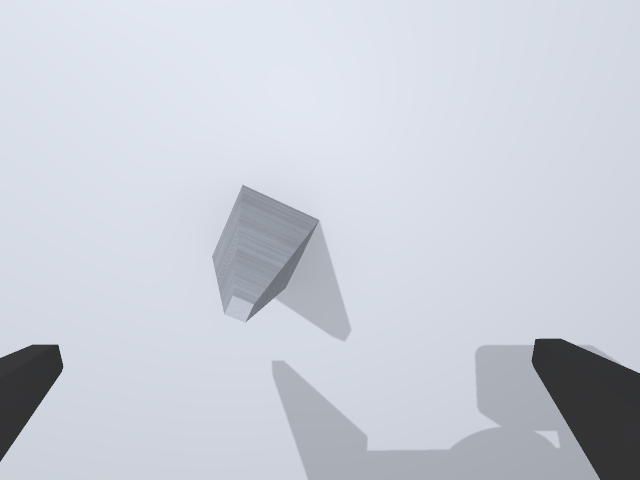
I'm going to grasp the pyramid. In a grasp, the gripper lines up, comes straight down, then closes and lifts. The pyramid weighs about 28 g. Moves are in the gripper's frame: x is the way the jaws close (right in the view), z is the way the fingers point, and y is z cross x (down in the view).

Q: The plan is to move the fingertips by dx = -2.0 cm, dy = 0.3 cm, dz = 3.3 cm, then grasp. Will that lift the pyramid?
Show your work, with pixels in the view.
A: Open fingertips: (59, 304) and (416, 300)
Their height above the table: 5.3 cm
Way in: clear.
The fingers overlap it by 1.0 cm from their tips.
Width at the pads: 1.2 cm
Once gripped, the pads press on it about 20° from head-on.
Weight: about 28 g
Center of mass: (259, 254), 0.3 cm horizontally from the middle of where it's gripped
The pads can hold that.
Answer: Yes
